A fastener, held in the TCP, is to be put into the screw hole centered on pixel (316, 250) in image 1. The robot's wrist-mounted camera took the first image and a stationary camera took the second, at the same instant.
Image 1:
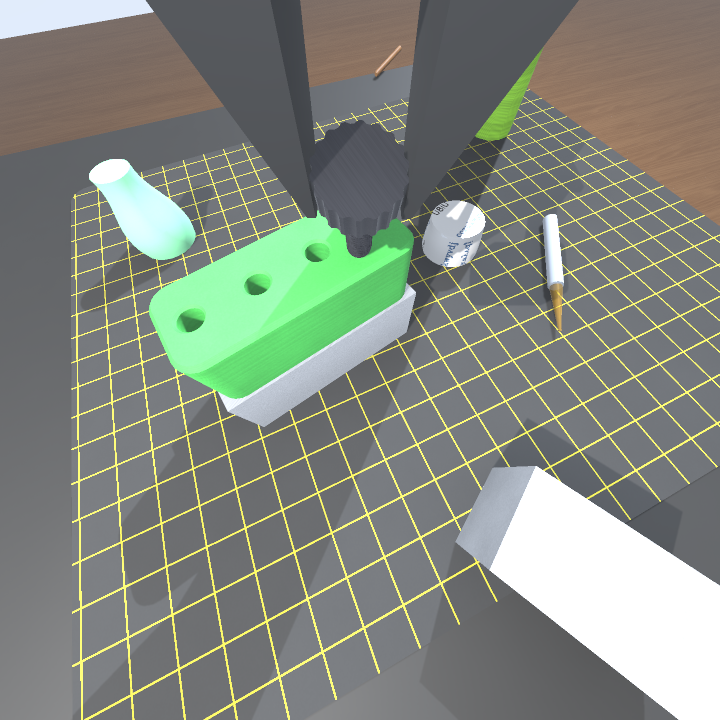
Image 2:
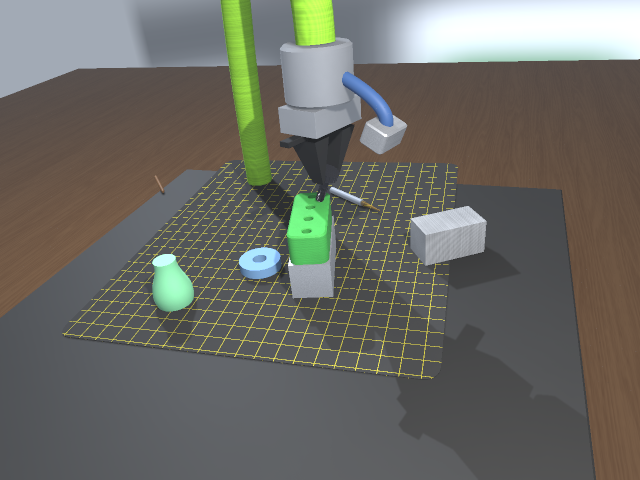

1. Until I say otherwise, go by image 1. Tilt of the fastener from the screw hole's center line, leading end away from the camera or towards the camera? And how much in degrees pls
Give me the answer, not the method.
away, 23°
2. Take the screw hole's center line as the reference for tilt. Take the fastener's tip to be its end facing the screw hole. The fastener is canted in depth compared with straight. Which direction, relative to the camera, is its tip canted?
Away from the camera
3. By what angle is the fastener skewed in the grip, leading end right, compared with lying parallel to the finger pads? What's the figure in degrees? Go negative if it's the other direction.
0
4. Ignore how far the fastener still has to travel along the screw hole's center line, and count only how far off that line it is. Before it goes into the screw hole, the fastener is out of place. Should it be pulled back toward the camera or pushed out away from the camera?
Pushed out
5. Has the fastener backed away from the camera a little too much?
No
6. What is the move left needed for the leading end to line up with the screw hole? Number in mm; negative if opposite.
16.9
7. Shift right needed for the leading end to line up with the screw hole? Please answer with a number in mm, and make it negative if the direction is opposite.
-16.9
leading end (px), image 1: (359, 246)
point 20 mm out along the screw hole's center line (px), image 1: (305, 204)
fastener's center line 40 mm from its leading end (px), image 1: (359, 176)
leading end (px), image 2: (319, 199)
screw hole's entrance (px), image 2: (310, 206)
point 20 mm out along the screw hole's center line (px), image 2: (308, 191)
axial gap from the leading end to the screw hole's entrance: 1.9 mm
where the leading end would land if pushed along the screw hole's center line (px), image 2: (319, 200)
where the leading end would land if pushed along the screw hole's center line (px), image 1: (359, 249)
